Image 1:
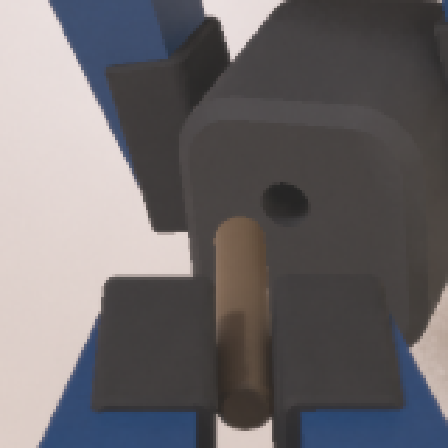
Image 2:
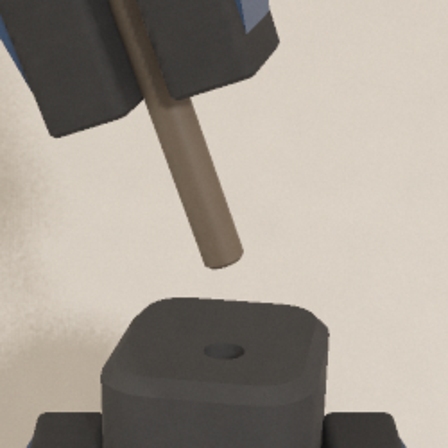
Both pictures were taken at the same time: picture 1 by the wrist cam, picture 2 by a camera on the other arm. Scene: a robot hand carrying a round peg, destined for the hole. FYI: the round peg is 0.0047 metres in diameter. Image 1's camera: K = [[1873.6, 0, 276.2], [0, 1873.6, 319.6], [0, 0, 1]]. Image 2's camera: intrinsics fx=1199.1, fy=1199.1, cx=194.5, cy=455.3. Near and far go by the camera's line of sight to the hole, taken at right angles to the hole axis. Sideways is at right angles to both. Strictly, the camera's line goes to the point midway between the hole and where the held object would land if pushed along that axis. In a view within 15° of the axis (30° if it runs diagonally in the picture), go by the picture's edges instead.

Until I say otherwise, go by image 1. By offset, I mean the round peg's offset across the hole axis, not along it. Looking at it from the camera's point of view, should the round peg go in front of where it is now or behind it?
behind

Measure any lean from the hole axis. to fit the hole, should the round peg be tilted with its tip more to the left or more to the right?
right

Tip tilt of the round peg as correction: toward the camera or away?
As correction, the tip should be tilted 13° toward the camera.
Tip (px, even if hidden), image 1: [239, 237]
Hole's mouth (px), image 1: [285, 204]
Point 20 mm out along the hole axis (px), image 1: [219, 307]
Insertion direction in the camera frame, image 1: [0.30, -0.52, 0.80]
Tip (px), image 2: [225, 262]
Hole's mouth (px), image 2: [224, 351]
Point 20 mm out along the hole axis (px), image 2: [227, 186]
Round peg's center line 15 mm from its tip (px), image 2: [180, 134]
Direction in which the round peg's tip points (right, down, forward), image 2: [0.34, 0.84, 0.42]
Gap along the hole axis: 12.2 mm
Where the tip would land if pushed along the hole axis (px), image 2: [223, 361]
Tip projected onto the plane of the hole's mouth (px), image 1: [279, 178]
